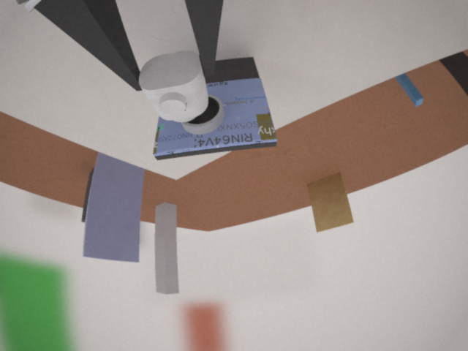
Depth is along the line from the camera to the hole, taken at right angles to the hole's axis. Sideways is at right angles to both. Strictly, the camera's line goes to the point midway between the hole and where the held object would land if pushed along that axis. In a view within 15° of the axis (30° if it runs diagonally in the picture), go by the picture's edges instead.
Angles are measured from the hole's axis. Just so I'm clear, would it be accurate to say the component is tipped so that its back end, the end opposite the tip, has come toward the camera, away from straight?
Yes
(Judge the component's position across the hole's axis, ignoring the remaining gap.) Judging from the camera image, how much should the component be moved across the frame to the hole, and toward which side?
10.4 mm toward the right
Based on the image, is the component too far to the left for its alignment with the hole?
Yes
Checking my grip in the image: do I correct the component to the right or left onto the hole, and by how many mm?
Right, 10.4 mm
